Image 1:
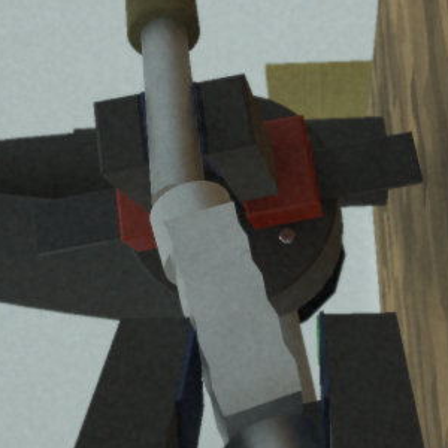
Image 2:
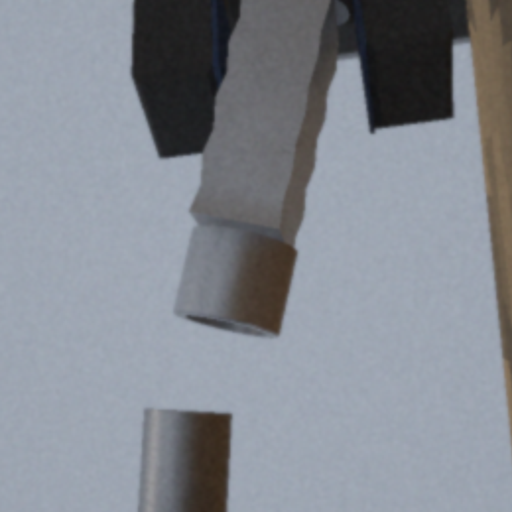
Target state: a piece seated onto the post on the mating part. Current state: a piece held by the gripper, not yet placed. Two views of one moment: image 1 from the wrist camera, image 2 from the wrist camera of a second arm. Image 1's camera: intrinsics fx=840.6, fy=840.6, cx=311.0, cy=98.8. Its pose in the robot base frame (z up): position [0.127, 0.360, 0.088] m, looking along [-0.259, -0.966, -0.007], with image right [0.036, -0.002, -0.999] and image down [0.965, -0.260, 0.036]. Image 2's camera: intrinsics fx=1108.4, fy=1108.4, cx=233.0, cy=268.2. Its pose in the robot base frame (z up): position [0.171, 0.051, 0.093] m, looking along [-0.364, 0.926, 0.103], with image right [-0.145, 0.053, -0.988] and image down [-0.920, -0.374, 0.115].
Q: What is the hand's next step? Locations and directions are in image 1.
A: Swing the piece's rear end 9 deg left and 4 deg away from the camera, pivoting on its leading end. Shift the piece 2.0 mm left and 12.6 mm away from the camera. Then guide it straight on.
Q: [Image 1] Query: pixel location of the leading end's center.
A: [190, 209]
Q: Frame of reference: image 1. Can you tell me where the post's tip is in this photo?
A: [179, 200]
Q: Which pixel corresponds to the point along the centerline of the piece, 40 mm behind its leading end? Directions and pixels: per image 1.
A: [249, 387]
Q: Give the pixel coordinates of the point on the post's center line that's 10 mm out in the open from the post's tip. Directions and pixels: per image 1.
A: [183, 238]
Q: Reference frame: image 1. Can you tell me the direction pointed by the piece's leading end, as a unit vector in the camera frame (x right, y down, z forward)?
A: [-0.34, -0.63, 0.70]
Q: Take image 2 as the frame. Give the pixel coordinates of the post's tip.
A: [188, 411]
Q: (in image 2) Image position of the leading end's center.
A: [225, 325]
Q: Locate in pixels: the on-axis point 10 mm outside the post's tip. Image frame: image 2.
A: [192, 336]
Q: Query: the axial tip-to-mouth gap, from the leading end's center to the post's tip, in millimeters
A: 12.4 mm
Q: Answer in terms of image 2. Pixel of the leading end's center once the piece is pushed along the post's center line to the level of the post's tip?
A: [221, 411]
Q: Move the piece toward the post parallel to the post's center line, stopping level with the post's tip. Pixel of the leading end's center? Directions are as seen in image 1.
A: [185, 161]
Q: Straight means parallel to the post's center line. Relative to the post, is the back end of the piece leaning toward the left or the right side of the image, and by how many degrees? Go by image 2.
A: Toward the right side, 10 degrees
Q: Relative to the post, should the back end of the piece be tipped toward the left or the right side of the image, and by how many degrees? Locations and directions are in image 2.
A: Toward the left side, 10 degrees
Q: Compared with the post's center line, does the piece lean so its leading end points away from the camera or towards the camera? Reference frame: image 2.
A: Towards
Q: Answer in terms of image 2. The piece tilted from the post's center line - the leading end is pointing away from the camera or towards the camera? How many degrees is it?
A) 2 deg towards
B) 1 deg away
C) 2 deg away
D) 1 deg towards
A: A
